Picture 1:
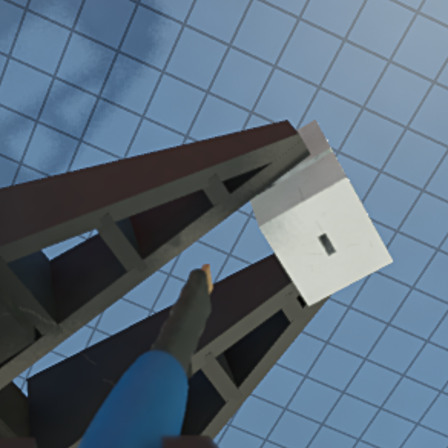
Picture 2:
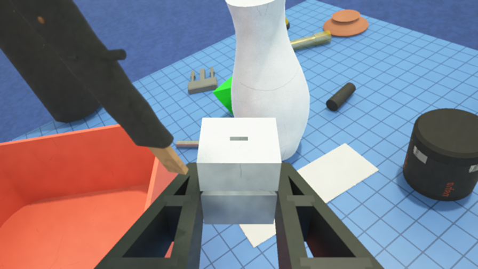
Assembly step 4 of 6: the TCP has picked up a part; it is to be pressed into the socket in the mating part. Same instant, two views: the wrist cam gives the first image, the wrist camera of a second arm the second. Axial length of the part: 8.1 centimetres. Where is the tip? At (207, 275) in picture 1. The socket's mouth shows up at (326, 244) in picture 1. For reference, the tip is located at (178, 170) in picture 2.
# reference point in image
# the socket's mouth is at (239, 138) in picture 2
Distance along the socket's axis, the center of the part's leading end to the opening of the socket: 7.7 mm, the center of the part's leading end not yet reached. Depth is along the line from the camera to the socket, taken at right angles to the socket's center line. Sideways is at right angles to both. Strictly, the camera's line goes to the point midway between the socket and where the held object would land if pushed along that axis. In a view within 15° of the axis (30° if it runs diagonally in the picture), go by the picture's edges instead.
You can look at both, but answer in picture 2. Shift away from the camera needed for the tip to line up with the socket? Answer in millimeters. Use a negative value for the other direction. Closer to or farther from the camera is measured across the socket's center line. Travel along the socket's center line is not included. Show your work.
Picture 2: tip at (178, 170), socket at (239, 138)
Picture 1: tip at (207, 275), socket at (326, 244)
Let g be the gap along the axis, d the offset away from picture 2's camera, and s the offset to the right in picture 2
s ≈ -12.0 mm
In picture 2 it looks -5.4 mm out along the axis: 0.74 g + 0.67 d + 0.08 s = -5.4
In picture 1 it looks -17.5 mm across the axis (right is positive): 0.98 d + 0.21 s = -17.5
Solving: g = 7.8 mm, d = -15.3 mm
Final answer: 15.3

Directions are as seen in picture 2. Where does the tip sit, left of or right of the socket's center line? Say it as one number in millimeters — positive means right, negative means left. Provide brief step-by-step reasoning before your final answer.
Tip at (178, 170), socket at (239, 138)
Gap along the axis ≈ 7.7 mm
Pushed straight in, it lands at (183, 199)
Its miss has a component of 58.9 px left
Scale that way ≈ 4.93 px/mm
Offset = 58.9 / 4.93 = 11.9 mm
Final answer: -11.9

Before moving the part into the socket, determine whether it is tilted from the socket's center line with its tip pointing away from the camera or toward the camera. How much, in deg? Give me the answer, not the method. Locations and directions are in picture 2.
away, 3°

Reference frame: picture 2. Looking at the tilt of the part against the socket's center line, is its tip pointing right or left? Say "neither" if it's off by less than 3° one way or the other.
right

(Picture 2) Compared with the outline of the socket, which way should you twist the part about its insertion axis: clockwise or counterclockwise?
Twist it counterclockwise.

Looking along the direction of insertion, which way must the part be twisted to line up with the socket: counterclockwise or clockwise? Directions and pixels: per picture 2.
counterclockwise

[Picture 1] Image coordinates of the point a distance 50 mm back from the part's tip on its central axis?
(141, 422)

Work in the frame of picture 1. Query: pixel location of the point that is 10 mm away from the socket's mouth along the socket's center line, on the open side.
(341, 278)

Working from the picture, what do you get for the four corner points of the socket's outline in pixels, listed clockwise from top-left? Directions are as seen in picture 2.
(229, 136), (248, 136), (248, 140), (229, 140)

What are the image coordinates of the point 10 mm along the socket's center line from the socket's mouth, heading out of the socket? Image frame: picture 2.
(239, 102)

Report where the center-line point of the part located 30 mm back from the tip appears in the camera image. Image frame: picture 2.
(47, 9)

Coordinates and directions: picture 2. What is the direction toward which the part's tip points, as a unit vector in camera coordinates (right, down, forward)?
[0.33, 0.64, 0.69]

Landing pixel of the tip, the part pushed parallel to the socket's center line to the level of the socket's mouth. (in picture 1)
(202, 249)

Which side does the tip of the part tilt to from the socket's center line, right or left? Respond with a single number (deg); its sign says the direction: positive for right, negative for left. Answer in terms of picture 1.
9

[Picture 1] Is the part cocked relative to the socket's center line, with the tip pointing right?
yes

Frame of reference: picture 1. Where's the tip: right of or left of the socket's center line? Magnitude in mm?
left, 18.3 mm

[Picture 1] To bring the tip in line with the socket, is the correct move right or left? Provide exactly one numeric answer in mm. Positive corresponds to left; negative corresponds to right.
-18.3
